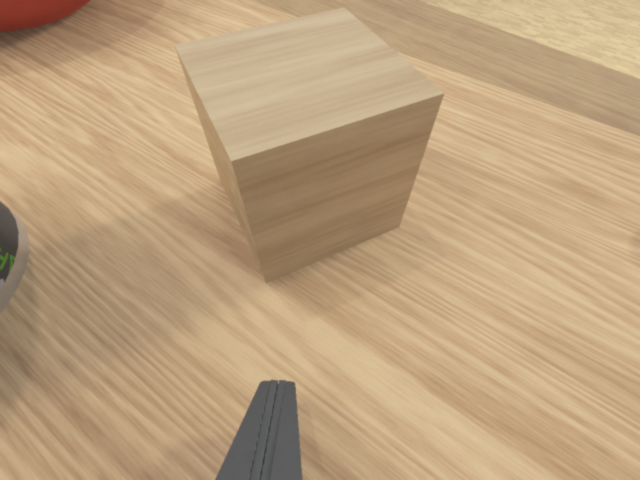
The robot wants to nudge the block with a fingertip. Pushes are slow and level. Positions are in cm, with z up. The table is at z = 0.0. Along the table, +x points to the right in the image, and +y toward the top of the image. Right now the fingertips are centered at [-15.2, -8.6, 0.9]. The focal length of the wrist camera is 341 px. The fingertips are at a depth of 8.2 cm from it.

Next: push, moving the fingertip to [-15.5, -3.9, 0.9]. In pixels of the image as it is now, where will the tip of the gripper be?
[279, 229]

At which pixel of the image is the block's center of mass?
[303, 149]

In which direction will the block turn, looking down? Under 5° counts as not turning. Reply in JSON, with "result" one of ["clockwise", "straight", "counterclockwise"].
{"result": "clockwise"}
